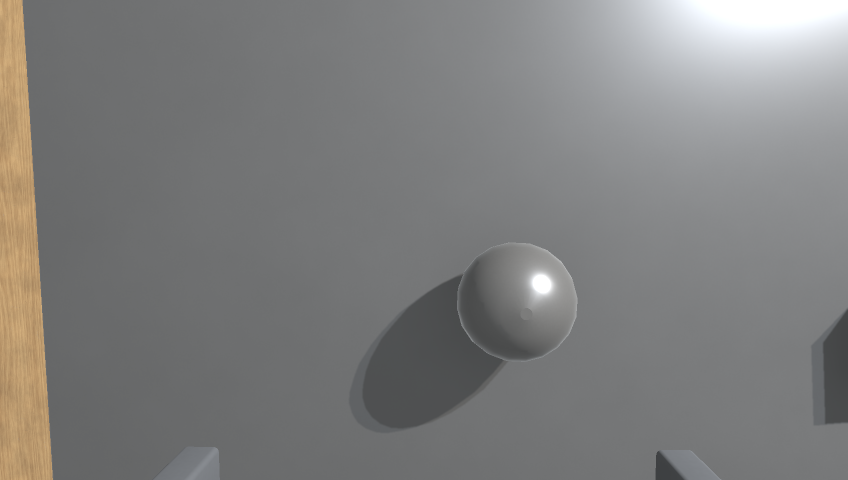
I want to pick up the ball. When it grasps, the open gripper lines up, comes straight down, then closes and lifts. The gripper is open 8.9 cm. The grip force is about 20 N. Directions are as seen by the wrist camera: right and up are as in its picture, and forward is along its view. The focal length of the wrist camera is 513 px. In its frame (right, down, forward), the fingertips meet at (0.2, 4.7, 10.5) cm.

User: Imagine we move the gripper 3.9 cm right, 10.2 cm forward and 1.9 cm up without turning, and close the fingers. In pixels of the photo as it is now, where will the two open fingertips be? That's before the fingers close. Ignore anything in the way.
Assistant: (415, 308) and (636, 308)

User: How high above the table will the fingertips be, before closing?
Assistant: 4.1 cm

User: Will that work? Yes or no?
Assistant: No
